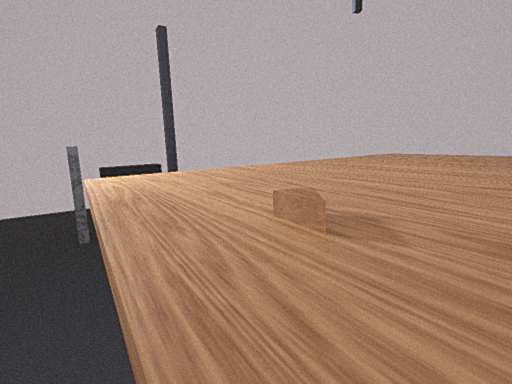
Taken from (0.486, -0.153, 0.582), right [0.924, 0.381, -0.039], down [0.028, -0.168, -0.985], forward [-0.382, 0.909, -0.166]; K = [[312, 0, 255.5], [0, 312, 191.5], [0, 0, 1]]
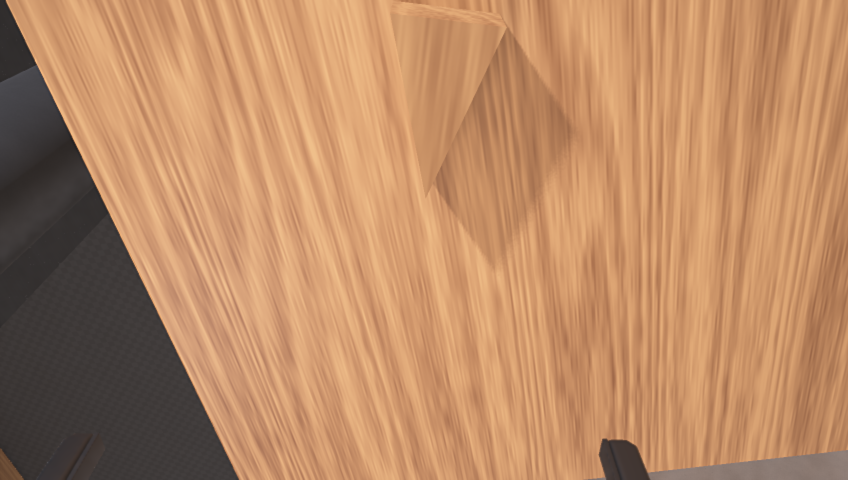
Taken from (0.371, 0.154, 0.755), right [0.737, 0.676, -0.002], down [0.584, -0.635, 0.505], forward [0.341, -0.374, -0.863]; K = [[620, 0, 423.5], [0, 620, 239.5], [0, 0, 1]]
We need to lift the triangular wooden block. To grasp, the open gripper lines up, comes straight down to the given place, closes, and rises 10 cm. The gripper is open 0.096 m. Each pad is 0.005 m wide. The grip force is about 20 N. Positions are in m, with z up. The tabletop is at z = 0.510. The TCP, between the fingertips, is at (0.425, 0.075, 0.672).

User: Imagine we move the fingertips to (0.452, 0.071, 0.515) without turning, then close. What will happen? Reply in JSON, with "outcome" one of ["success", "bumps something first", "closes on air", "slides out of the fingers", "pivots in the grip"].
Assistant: {"outcome": "closes on air"}

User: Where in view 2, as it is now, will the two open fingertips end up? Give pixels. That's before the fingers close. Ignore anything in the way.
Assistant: (319, 187) and (543, 190)
